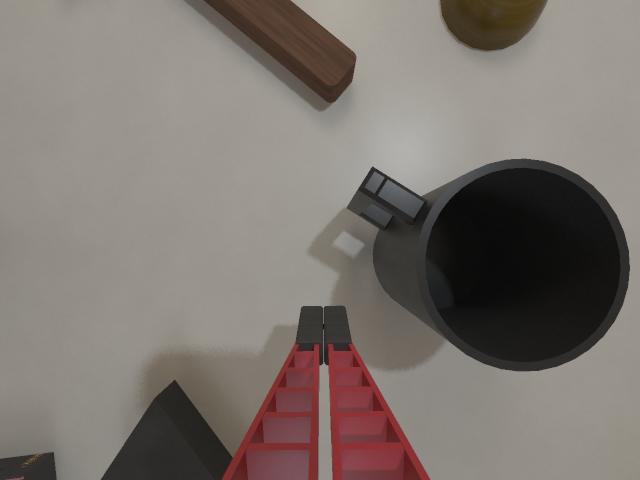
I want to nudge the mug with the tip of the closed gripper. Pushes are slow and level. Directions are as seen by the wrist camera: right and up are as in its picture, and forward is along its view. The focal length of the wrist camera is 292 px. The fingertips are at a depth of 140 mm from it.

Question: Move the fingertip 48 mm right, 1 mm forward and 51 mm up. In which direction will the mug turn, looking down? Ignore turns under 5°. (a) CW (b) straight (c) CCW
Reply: a

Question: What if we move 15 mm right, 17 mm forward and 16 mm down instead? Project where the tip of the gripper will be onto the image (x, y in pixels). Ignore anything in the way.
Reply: (351, 336)

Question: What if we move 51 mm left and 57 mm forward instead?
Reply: (246, 293)

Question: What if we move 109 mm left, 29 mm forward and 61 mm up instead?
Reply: (133, 196)

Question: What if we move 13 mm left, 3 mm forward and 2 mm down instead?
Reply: (296, 318)
